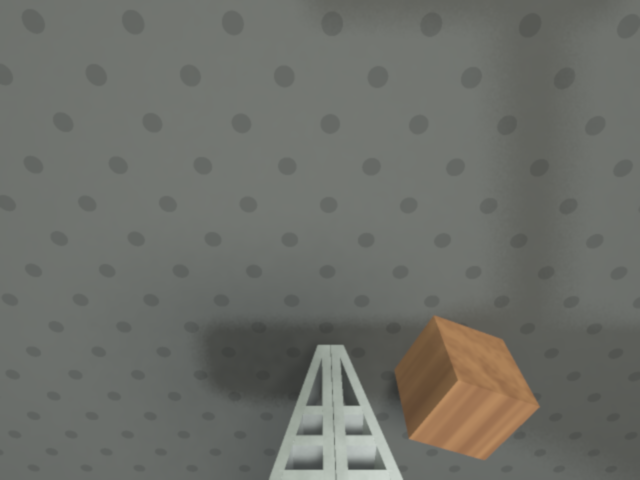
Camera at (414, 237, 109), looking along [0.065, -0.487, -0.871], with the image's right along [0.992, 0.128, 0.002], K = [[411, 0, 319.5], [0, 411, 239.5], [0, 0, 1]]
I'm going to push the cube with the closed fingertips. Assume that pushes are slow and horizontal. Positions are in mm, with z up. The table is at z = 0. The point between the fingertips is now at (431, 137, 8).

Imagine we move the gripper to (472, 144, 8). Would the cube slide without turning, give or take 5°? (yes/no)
no

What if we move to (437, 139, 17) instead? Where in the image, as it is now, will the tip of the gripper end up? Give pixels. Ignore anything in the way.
(351, 373)

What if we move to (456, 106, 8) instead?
(385, 422)
